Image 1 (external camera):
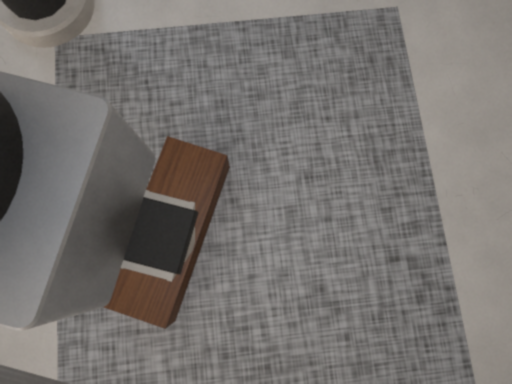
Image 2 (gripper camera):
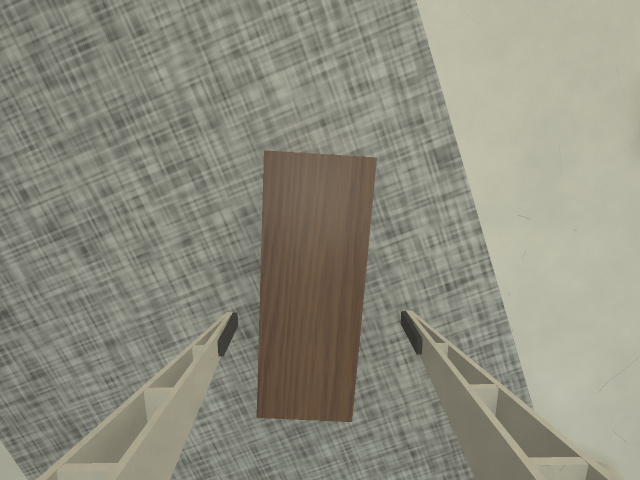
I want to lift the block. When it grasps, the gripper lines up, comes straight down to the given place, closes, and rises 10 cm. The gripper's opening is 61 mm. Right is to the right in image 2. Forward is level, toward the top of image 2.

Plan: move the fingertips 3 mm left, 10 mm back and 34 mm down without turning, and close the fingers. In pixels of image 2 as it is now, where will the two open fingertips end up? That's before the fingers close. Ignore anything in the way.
[247, 307] and [375, 306]

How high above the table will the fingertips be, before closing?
46 mm

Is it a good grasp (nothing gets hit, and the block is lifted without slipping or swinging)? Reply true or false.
false

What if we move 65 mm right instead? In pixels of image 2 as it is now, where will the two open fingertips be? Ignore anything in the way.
[411, 317] and [572, 316]

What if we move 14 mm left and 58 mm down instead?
[234, 272] and [349, 271]

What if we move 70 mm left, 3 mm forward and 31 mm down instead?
[98, 283] and [232, 282]

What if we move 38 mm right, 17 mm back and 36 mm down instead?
[333, 319] and [458, 318]

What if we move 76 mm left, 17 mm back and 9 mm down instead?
[58, 348] and [208, 346]

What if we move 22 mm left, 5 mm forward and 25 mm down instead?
[200, 283] and [339, 282]

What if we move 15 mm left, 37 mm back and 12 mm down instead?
[212, 387] and [354, 386]
